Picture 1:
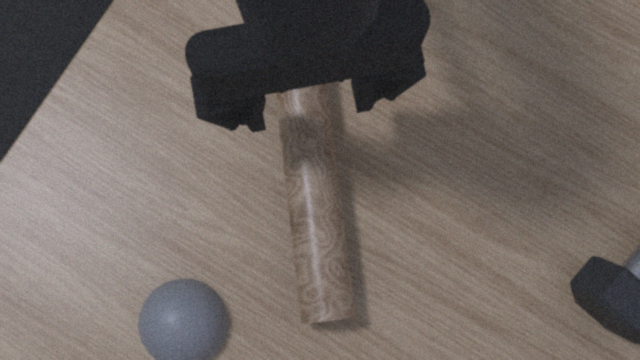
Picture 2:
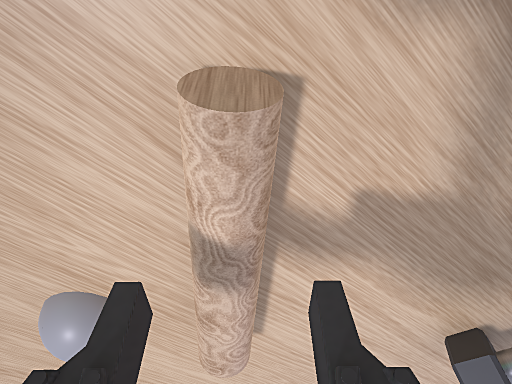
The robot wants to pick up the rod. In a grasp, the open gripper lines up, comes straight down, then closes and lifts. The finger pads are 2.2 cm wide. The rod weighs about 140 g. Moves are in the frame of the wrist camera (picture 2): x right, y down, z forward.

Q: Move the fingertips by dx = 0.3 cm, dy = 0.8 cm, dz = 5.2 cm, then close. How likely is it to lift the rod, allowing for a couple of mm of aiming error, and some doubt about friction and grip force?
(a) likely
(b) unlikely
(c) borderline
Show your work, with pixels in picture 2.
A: Open fingertips: [183, 283] and [300, 282]
Their height above the table: 3.1 cm
Way in: clear.
The fingers overlap it by 0.7 cm from their tips.
They meet a corner or a slope.
That's too steep for friction to hold.
Answer: b

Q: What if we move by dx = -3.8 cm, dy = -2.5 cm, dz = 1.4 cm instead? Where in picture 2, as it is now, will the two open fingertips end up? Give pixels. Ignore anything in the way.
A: [66, 230] and [214, 229]

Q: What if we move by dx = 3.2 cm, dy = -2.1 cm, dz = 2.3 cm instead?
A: [235, 236] and [374, 235]

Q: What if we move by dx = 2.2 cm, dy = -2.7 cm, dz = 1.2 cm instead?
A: [208, 224] and [357, 223]

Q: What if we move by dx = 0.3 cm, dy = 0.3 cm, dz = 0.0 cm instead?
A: [154, 308] and [317, 306]

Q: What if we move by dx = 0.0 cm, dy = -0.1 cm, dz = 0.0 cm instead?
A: [147, 296] and [310, 295]

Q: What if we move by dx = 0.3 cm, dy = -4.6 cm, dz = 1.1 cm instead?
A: [162, 179] and [312, 178]

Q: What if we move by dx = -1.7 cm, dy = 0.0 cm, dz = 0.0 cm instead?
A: [103, 299] and [266, 297]
